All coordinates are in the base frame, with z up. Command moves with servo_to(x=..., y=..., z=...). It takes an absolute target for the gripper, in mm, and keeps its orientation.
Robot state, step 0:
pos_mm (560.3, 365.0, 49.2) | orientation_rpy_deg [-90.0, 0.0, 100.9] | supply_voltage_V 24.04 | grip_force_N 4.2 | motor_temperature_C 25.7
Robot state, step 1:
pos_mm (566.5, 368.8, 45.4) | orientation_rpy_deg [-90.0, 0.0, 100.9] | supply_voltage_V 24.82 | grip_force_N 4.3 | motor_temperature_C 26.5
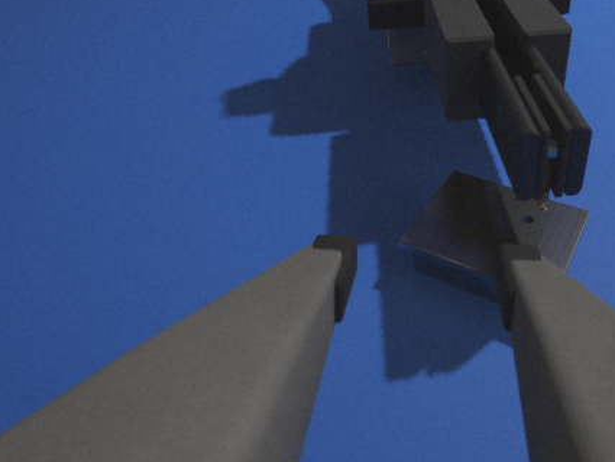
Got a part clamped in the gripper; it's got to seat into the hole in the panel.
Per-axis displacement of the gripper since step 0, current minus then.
(6.2, 3.8, -3.8)
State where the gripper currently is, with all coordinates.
(566.5, 368.8, 45.4)
